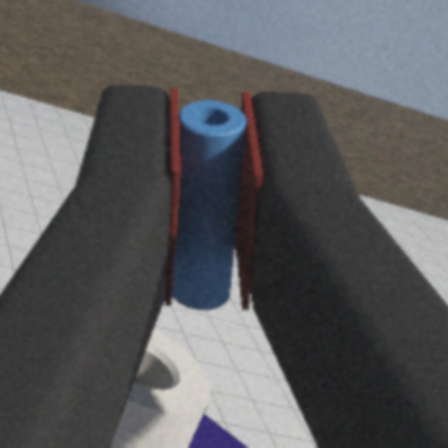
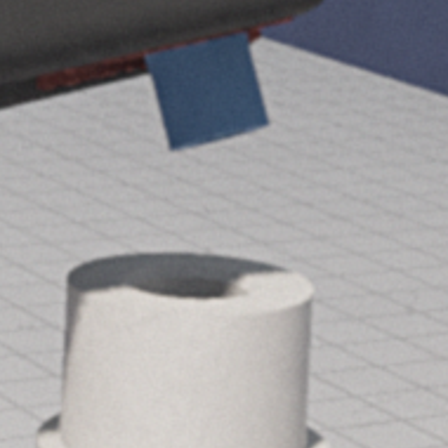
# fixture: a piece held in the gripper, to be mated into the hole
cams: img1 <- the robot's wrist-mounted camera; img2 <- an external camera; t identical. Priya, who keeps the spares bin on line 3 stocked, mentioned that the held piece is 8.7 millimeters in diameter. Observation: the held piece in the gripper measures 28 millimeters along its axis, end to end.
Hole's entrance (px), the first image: (142, 362)
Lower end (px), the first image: (199, 289)
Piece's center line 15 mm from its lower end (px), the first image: (206, 199)
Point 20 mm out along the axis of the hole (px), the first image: (196, 239)
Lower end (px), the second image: (220, 138)
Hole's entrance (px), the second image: (189, 282)
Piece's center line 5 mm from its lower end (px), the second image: (204, 79)
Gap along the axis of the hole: 13 mm
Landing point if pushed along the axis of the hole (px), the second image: (212, 292)
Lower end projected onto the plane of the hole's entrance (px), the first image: (165, 367)
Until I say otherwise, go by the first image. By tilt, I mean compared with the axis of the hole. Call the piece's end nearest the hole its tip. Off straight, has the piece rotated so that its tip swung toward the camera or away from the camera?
Away from the camera
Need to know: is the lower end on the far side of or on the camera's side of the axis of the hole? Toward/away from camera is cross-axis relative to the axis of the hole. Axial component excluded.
Far side
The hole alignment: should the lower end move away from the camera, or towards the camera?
Towards
